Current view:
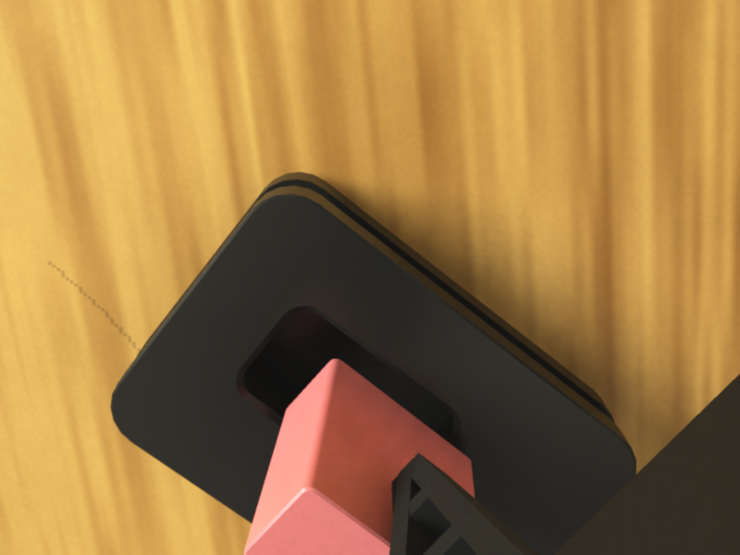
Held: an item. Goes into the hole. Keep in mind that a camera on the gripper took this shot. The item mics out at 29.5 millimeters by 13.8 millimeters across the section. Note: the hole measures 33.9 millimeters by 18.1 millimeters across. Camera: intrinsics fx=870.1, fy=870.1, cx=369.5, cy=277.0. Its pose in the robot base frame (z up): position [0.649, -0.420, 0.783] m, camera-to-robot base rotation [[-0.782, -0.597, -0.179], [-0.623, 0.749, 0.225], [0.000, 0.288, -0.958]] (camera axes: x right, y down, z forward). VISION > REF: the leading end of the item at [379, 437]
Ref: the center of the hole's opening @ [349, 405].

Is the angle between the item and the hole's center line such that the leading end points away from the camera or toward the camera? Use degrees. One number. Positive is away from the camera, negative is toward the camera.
-3
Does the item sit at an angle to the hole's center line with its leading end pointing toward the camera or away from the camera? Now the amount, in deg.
3° toward
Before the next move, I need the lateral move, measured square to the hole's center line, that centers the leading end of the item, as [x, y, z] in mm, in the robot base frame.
[6.6, -0.5, 0.0]
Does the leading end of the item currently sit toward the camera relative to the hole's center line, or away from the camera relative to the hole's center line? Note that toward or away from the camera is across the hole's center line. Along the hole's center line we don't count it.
Away
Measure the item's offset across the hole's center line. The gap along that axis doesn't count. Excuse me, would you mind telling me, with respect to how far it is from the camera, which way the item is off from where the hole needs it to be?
Too far from the camera
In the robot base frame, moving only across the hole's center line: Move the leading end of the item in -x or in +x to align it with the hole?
+x
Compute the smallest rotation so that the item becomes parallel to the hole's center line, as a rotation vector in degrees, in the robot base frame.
[4, 0, 0]
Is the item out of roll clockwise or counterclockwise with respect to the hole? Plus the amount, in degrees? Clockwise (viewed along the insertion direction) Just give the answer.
1° clockwise
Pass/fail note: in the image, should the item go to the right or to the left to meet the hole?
To the left
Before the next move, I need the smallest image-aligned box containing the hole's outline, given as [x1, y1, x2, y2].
[234, 304, 463, 499]
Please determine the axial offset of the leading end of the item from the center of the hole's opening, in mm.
2
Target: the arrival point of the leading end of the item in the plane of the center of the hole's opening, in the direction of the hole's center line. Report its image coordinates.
[378, 430]
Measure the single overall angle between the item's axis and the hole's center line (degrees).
4
